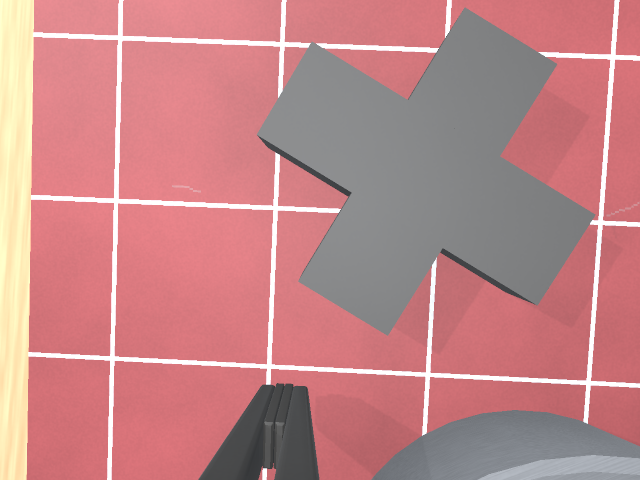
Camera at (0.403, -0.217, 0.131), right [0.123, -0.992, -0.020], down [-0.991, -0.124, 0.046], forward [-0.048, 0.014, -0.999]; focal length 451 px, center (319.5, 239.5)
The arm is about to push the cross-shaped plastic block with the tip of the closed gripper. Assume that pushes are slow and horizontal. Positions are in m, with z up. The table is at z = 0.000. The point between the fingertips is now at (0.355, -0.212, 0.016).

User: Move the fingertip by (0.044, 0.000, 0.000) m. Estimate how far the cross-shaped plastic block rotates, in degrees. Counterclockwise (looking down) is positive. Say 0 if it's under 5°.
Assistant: -15

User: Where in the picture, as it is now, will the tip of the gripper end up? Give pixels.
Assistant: (305, 235)

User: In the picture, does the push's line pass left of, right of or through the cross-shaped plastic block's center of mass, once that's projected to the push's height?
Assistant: Left of it

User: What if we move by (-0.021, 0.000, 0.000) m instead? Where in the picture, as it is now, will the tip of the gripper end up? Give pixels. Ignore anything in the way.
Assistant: (274, 479)
